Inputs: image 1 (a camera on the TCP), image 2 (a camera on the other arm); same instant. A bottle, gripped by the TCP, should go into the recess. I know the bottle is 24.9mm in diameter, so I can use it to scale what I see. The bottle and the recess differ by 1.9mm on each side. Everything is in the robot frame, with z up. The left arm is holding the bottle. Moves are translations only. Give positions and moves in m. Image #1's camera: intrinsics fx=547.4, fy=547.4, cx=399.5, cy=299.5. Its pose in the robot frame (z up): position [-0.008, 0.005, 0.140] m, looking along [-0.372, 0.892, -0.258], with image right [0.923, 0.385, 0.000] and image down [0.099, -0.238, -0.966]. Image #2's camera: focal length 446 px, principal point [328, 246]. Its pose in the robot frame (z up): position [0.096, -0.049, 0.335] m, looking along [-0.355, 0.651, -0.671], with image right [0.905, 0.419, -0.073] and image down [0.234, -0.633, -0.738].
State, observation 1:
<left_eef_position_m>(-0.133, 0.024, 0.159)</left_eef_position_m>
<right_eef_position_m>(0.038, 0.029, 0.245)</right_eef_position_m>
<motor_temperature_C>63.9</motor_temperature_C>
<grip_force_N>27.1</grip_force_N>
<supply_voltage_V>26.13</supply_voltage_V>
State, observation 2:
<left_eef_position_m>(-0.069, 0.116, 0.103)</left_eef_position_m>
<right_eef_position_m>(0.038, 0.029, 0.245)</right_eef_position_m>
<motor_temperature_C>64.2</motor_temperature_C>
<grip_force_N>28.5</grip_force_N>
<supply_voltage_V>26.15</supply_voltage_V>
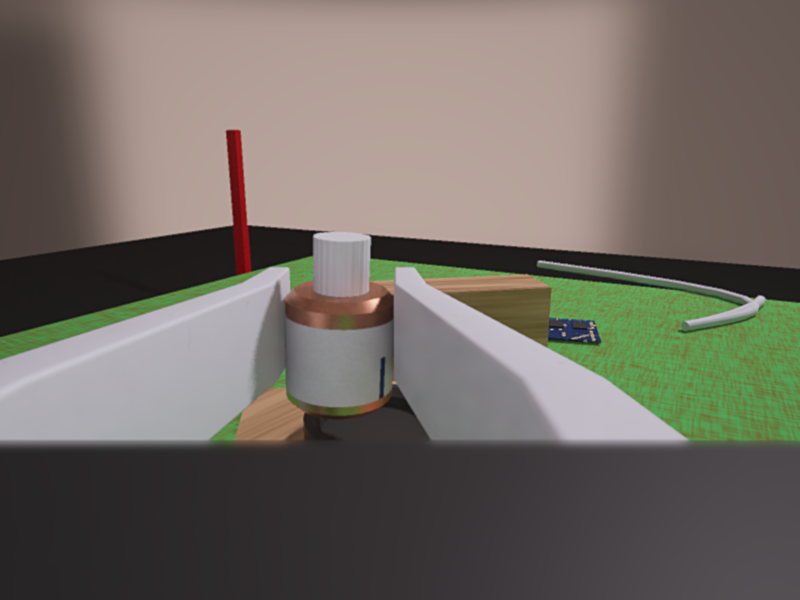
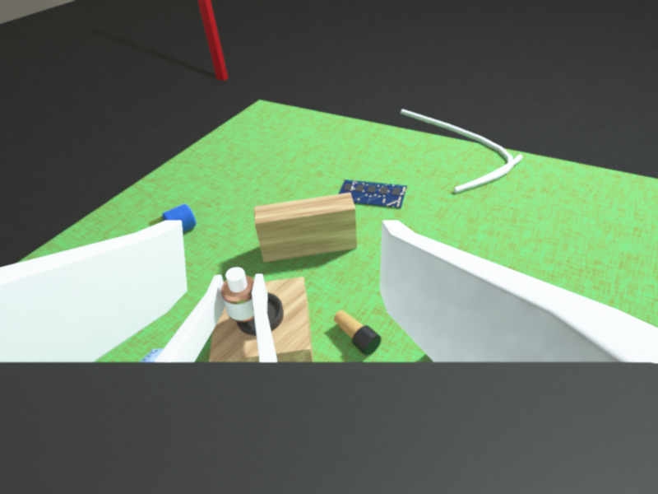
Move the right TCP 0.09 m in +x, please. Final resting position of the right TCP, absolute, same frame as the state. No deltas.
(0.128, 0.029, 0.245)

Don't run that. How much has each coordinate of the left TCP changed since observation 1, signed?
(0.064, 0.092, -0.056)

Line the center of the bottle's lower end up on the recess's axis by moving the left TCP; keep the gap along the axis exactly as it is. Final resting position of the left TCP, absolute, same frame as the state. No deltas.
(-0.063, 0.124, 0.103)
